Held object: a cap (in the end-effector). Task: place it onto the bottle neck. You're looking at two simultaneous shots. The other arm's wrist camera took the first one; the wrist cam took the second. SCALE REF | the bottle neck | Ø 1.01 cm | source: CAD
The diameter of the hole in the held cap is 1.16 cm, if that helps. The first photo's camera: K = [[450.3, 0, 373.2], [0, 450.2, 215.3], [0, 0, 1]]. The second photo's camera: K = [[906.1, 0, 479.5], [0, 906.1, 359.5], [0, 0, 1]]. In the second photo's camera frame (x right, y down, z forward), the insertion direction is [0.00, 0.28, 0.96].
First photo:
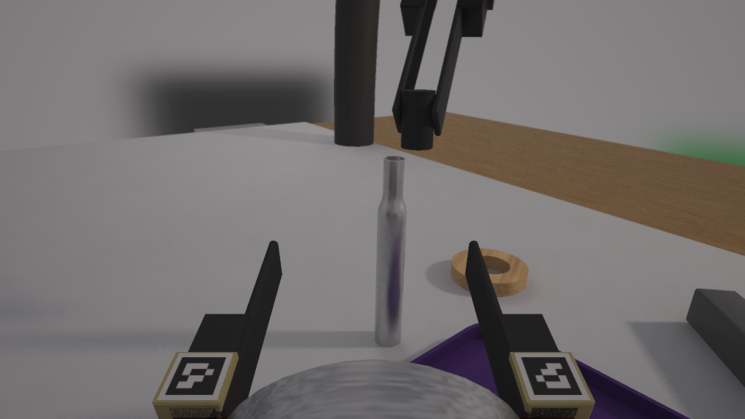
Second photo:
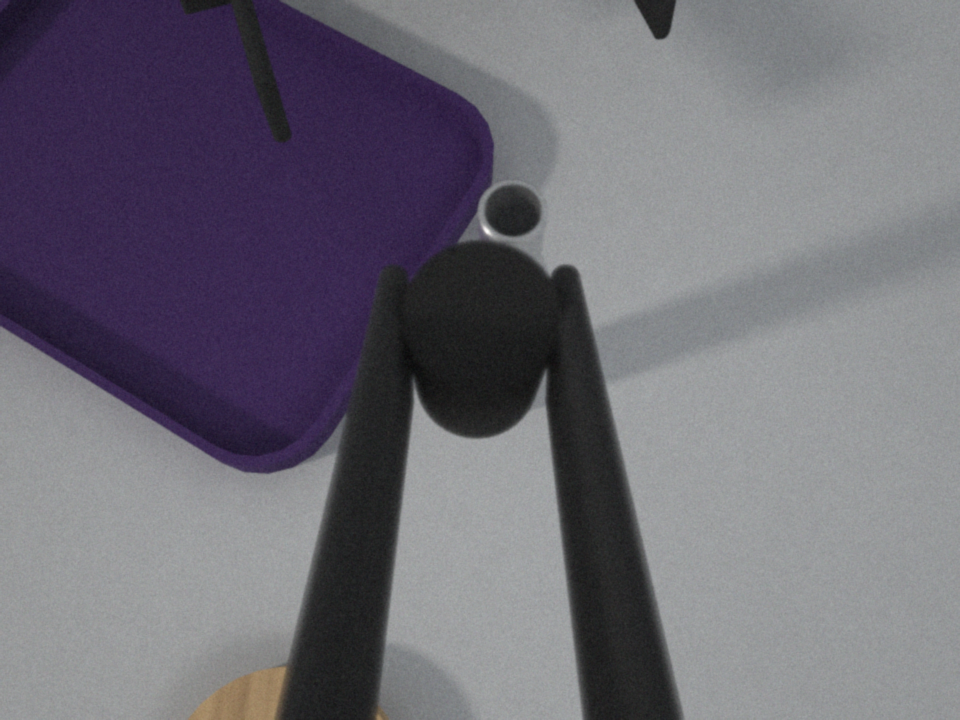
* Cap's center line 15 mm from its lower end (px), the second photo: (479,348)
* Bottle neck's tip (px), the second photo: (513,210)
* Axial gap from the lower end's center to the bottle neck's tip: 0 mm
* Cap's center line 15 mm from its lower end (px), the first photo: (417,118)
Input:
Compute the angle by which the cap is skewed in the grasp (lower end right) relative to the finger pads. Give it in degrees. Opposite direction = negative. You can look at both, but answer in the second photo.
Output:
-1
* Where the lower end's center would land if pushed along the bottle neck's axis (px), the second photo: (476,379)
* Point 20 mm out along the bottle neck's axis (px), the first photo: (395,115)
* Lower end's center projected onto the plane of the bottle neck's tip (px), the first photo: (416,148)
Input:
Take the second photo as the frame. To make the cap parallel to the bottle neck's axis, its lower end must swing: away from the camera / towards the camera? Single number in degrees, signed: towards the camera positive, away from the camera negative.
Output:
2
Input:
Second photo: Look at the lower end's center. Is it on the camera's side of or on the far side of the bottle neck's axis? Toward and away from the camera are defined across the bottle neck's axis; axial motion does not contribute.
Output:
Camera's side
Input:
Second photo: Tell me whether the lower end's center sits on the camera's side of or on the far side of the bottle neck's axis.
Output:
Camera's side
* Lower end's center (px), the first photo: (416,147)
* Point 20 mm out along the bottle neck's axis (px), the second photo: (518,137)
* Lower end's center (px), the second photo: (476,378)
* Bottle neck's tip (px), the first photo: (394,158)
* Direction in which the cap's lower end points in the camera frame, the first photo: [-0.01, 0.95, 0.33]
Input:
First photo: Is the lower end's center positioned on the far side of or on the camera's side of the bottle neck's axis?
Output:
Far side
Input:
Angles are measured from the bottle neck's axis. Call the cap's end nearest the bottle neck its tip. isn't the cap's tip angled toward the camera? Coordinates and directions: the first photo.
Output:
yes
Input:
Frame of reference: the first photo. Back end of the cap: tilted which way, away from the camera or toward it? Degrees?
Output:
Away from the camera, 2°
